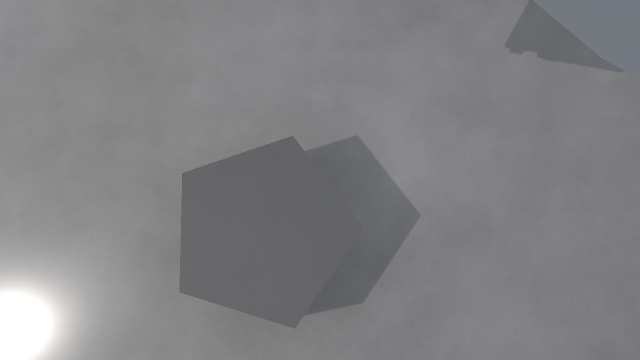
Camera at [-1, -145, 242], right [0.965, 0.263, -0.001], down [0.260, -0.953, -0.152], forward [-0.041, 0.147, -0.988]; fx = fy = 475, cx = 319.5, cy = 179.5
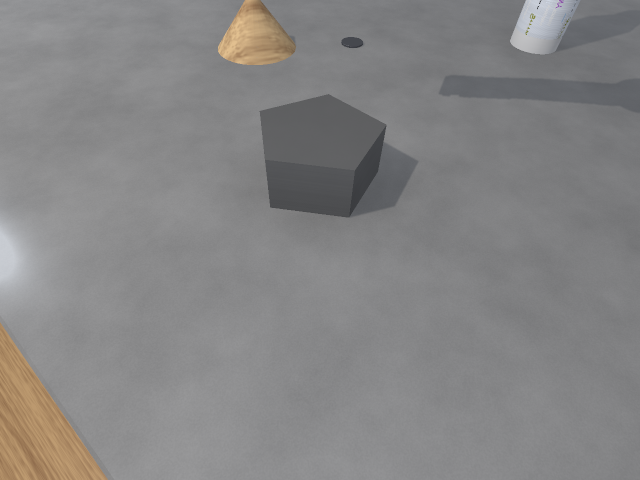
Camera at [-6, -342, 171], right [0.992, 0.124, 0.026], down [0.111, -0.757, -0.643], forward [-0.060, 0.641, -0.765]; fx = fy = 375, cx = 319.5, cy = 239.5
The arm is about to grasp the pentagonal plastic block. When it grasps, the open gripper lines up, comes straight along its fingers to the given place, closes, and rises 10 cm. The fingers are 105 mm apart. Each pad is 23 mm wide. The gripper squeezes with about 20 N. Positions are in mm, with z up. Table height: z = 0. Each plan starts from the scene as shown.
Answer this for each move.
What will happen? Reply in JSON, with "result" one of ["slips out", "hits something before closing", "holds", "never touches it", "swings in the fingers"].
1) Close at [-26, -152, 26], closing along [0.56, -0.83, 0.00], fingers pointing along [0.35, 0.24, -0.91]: {"result": "holds"}
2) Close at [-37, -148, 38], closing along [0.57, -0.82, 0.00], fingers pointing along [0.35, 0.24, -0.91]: {"result": "slips out"}
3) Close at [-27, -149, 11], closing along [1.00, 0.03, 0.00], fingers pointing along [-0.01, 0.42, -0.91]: {"result": "holds"}
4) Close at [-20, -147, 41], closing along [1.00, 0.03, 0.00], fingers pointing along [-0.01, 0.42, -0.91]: {"result": "slips out"}
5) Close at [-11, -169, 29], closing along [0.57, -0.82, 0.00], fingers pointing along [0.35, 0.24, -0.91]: {"result": "hits something before closing"}
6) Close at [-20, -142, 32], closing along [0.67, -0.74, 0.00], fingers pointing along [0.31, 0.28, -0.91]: {"result": "holds"}
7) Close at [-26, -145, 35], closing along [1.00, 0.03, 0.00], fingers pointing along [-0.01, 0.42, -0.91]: {"result": "slips out"}
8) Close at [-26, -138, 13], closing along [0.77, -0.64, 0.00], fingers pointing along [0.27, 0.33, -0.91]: {"result": "holds"}
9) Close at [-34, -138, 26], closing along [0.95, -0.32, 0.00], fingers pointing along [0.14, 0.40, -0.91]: {"result": "holds"}
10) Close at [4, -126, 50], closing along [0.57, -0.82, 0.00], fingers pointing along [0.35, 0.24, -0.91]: {"result": "never touches it"}
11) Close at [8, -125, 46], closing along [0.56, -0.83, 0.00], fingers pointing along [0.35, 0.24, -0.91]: {"result": "never touches it"}
